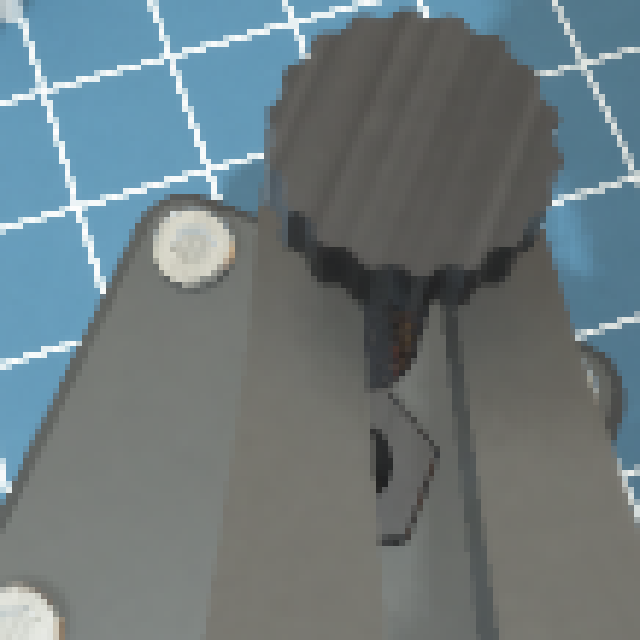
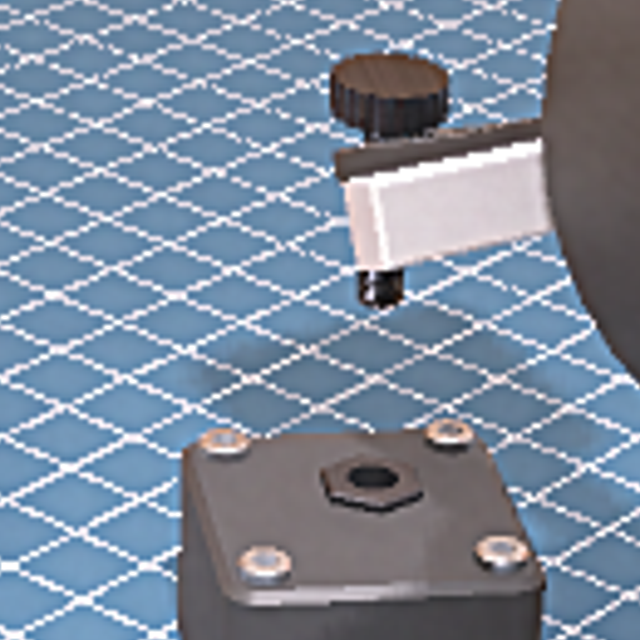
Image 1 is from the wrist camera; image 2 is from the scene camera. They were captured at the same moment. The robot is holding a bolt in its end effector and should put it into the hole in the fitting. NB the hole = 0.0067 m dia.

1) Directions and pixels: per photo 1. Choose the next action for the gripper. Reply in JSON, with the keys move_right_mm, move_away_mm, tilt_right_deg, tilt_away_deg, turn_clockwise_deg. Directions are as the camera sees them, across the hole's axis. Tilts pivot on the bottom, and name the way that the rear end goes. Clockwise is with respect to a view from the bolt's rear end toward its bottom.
{"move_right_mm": 0.1, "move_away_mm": -0.2, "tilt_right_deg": 0, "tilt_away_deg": 0, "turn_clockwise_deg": 0}
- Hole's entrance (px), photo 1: [347, 461]
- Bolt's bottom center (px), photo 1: [369, 345]
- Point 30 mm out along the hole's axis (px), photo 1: [377, 317]
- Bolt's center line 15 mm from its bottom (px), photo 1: [389, 252]
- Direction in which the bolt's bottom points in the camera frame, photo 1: [0.00, 0.51, 0.86]
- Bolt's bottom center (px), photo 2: [379, 300]
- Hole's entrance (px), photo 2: [372, 477]
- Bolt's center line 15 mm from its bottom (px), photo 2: [385, 187]
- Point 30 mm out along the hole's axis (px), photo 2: [382, 261]
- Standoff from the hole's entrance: 25 mm
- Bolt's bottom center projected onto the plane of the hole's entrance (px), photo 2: [371, 477]
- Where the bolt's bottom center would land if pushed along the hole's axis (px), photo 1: [346, 459]

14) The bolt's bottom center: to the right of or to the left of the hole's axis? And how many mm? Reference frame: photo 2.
0 mm
